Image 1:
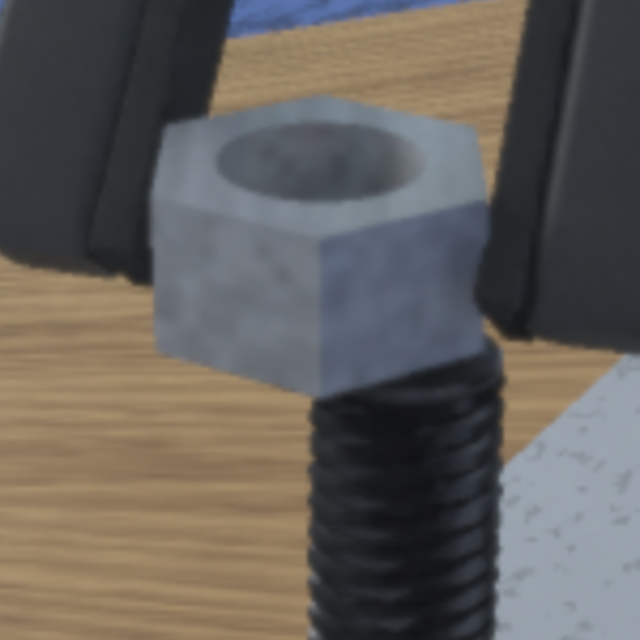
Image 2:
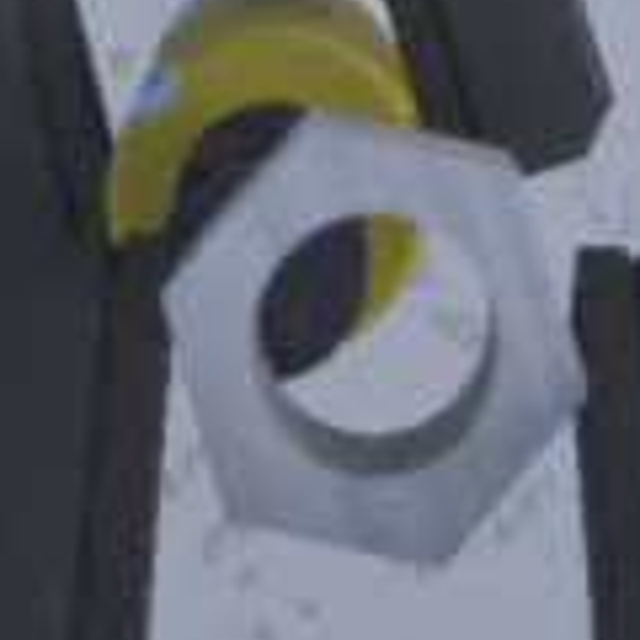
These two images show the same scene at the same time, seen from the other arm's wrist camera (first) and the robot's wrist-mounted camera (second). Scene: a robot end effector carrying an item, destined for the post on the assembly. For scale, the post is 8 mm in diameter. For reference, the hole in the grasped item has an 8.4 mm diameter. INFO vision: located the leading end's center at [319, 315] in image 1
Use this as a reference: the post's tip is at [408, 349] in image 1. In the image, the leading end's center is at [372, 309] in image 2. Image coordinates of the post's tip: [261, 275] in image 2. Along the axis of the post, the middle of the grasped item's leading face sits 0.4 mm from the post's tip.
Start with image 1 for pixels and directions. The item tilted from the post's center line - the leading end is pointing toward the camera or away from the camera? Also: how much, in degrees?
Away, 2°
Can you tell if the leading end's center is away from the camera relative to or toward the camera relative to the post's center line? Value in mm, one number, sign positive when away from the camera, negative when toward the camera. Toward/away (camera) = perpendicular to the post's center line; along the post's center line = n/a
2.2
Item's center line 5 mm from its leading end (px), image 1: [320, 202]
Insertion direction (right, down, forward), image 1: [-0.01, 0.96, 0.29]
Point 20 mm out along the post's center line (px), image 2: [246, 414]
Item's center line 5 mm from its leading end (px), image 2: [374, 334]
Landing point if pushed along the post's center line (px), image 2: [372, 307]
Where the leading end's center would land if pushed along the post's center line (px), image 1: [319, 324]
